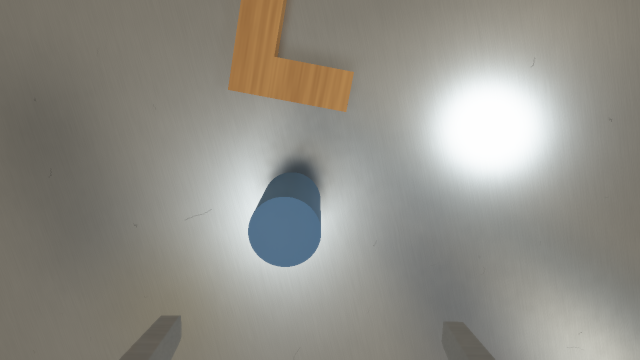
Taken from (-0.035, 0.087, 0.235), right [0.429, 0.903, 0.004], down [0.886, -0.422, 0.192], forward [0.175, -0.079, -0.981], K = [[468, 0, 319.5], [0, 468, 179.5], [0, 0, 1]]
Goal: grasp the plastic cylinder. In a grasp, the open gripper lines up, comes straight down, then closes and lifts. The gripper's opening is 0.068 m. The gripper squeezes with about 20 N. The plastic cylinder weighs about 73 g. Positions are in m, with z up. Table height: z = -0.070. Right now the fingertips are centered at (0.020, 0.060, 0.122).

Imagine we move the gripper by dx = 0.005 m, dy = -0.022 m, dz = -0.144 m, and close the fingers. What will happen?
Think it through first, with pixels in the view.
Open fingertips: (224, 222) and (344, 225)
Their height above the table: 0.048 m
Way in: clear.
The fingers overlap it by 0.023 m from their tips.
Width at the pads: 0.037 m
Once gripped, the pads press on it head-on.
Weight: about 73 g
Center of mass: (288, 214), 0.002 m horizontally from the middle of where it's gripped
The pads can hold that.
Answer: It's held firmly, and lifts cleanly.

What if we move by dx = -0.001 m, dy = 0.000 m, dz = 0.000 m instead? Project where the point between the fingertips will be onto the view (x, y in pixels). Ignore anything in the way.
(310, 324)

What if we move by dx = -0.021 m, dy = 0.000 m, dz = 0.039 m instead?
(255, 342)

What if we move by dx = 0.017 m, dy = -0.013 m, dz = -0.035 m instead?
(299, 333)
